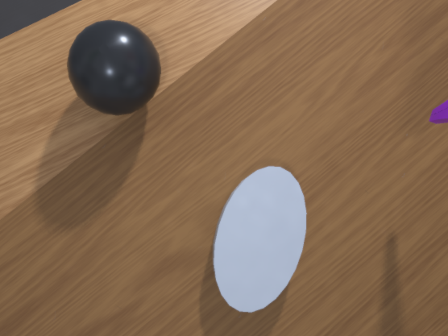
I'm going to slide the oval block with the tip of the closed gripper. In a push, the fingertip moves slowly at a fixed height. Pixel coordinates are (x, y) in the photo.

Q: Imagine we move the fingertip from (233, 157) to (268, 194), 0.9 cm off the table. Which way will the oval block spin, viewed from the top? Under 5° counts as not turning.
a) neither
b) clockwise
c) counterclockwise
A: b
